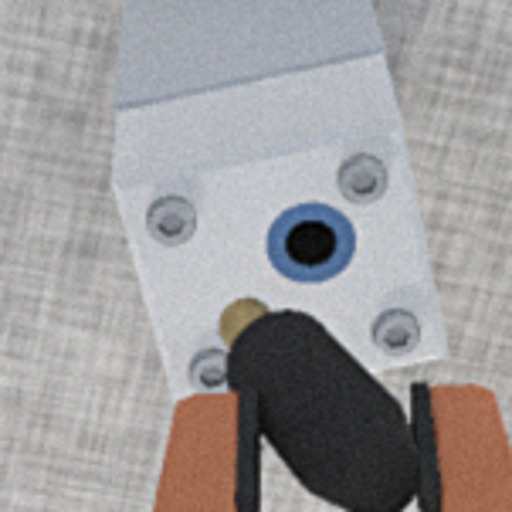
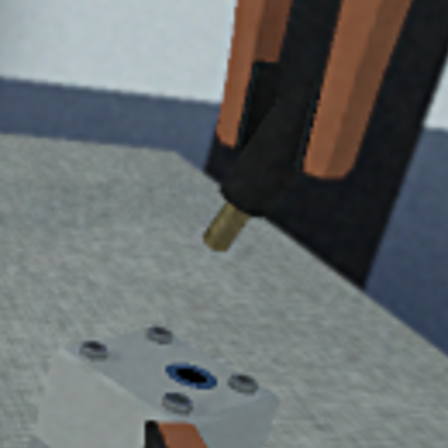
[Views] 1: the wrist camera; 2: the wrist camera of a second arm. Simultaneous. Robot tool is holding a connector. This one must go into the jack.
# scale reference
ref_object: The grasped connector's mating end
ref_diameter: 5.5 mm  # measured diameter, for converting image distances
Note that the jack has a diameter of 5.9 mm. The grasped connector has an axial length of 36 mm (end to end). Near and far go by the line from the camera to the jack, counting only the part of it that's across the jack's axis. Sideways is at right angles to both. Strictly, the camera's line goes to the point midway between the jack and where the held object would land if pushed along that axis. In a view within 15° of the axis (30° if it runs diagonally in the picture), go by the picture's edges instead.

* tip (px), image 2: (212, 245)
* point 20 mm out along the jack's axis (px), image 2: (219, 283)
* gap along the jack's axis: 24.0 mm
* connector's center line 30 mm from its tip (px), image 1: (357, 451)
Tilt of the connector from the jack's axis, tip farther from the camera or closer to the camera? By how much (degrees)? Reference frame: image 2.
farther, 7 deg
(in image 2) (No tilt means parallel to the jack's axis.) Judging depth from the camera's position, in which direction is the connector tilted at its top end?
Toward the camera's position
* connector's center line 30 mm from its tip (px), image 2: (303, 115)
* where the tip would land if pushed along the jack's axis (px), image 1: (236, 214)
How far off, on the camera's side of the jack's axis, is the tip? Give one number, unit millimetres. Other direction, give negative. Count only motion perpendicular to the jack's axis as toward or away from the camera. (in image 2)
-8.5
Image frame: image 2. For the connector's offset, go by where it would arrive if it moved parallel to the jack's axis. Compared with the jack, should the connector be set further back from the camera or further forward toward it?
Further forward
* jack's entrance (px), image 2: (191, 376)
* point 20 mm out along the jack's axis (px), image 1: (323, 332)
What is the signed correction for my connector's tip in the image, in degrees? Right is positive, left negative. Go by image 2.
16°
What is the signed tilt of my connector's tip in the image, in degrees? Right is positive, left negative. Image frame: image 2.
-16°
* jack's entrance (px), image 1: (310, 243)
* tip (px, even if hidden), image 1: (242, 320)
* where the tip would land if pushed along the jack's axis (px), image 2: (180, 354)
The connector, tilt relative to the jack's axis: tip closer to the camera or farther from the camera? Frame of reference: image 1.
farther
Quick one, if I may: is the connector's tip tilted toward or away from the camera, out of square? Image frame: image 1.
Away
